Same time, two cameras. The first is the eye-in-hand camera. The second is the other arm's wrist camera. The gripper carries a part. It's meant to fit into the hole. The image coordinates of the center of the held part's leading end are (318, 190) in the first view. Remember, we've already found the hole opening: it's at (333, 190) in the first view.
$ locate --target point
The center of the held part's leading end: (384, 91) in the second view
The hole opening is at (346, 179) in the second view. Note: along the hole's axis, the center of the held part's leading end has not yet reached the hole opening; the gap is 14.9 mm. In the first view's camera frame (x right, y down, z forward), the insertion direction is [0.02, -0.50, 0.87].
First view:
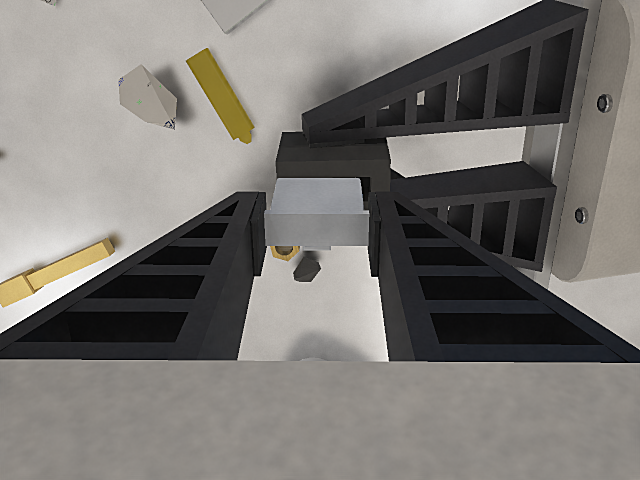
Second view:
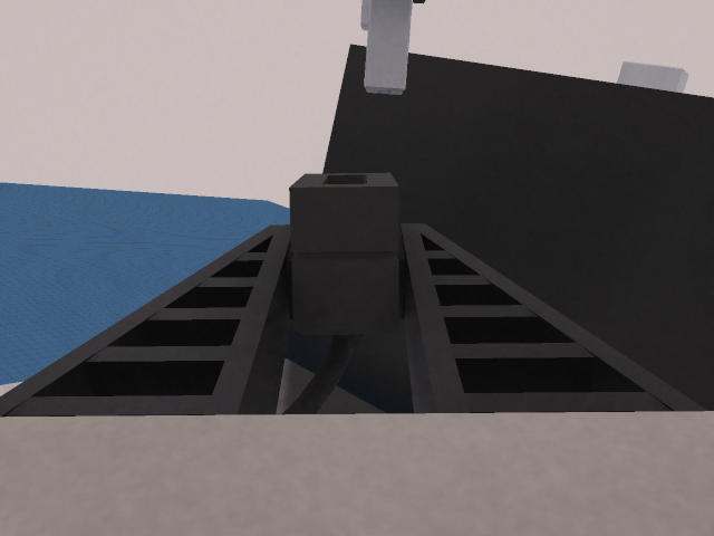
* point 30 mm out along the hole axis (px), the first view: (333, 247)
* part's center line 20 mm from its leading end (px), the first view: (317, 224)
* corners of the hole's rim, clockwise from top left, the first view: (294, 178), (372, 176), (371, 201), (296, 202)
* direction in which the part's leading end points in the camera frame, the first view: [0.02, -0.43, 0.90]
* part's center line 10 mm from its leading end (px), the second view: (388, 31)
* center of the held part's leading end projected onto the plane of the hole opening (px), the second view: (384, 177)
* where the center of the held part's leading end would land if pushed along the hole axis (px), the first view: (320, 166)
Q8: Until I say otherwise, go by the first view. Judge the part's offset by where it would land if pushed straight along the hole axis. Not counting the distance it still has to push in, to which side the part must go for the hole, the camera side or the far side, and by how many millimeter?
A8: To the far side, 6.6 mm.
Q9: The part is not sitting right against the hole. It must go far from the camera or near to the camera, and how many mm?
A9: Far from the camera, by 6.6 mm.
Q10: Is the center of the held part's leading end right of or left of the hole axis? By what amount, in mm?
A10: left, 3.8 mm
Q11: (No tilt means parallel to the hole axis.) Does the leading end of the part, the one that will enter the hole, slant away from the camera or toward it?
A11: away
